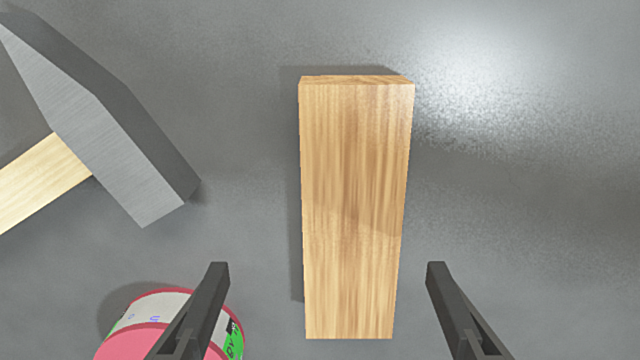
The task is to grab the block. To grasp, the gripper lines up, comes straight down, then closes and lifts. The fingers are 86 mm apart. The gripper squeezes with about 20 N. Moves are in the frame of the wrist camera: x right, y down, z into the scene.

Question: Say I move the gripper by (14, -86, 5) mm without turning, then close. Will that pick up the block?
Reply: Yes.

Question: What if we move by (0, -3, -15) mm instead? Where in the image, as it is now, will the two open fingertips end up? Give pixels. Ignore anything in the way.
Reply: (220, 273) and (436, 273)

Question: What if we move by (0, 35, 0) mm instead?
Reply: (229, 353) and (425, 353)

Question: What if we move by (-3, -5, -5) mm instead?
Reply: (220, 263) and (422, 262)

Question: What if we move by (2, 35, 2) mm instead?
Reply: (235, 350) and (430, 351)

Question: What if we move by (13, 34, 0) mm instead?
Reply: (258, 350) and (455, 351)

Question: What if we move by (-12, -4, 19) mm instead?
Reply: (215, 254) and (390, 253)

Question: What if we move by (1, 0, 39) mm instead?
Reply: (248, 255) and (407, 254)
